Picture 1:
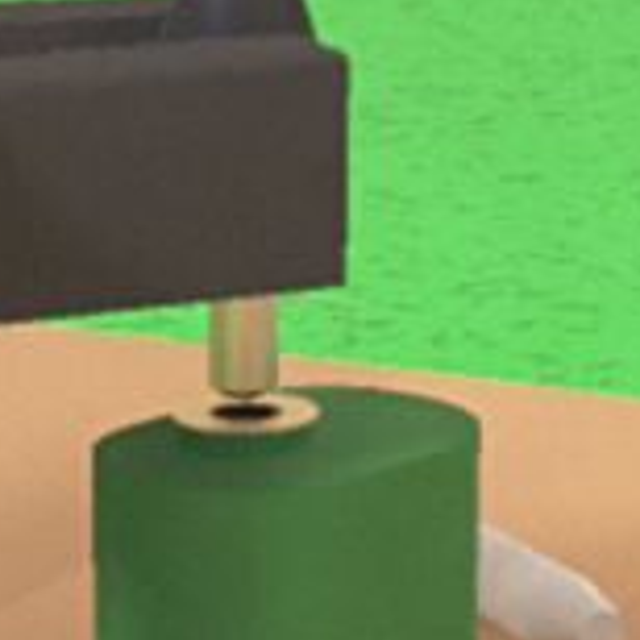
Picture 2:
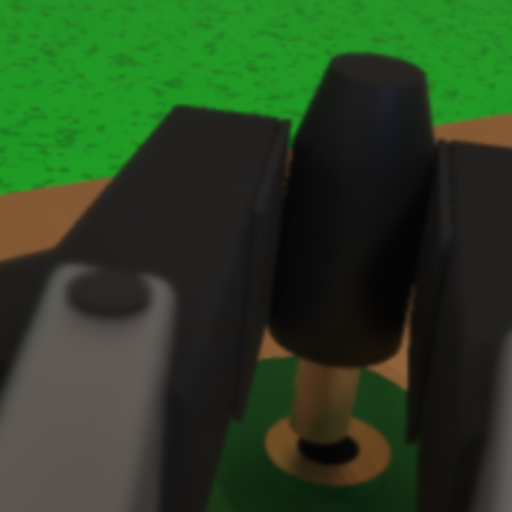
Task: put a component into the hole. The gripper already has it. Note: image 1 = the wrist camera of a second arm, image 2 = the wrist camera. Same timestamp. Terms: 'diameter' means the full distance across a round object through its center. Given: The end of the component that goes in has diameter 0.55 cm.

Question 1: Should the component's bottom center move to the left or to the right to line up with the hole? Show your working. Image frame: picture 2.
Bottom at [317, 432], hole at [328, 447]
Gap along the axis ≈ 1.3 mm
Pushed straight in, it lands at [315, 444]
Its miss has a component of 12.5 px to the left
Scale that way ≈ 10.97 px/mm
Offset = 12.5 / 10.97 = 1.1 mm
Answer: right
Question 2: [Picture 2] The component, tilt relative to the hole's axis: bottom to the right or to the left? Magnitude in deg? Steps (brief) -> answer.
Bottom at [317, 432]
30 mm back along its center line: [368, 127]
If it were straight, that would be at [358, 122]
The difference has a component of 10.8 px to the right
At about 12.5 px/mm, that's 10.8 / 12.5 = 0.9 mm
Its upper end leans asin(0.9 / 30) = 2° that way, so its bottom points to the left
Answer: left, 2°
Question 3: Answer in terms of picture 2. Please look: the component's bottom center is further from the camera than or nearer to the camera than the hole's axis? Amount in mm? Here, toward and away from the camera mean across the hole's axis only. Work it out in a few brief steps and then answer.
Picture 2: bottom at [317, 432], hole at [328, 447]
Picture 1: bottom at [243, 391], hole at [245, 412]
Let g be the gap along the axis, d the offset away from picture 2's camera, and s the offset to the right in picture 2
s ≈ -1.1 mm
In picture 2 it looks 1.3 mm out along the axis: 0.82 g + 0.57 d = 1.3
In picture 1 it looks -0.1 mm across the axis (right is positive): 0.93 d + 0.36 s = -0.1
Solving: g = 1.4 mm, d = 0.3 mm
Answer: further, 0.3 mm
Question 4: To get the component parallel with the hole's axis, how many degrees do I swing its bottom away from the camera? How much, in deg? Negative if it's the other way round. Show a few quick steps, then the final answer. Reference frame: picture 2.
If it were straight, the component would be seen about 56° from end-on
It's seen about 54° from end-on
Its upper end leans 56 - 54 = 2° nearer to the camera, so its bottom points further from the camera
Answer: -2
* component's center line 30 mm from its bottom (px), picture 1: [237, 9]
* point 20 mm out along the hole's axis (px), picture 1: [244, 158]
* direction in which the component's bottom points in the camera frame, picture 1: [0.03, 0.92, 0.40]
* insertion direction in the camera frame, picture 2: [-0.11, 0.93, 0.34]
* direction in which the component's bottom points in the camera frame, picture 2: [-0.13, 0.92, 0.36]
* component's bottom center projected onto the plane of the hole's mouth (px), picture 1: [243, 408]
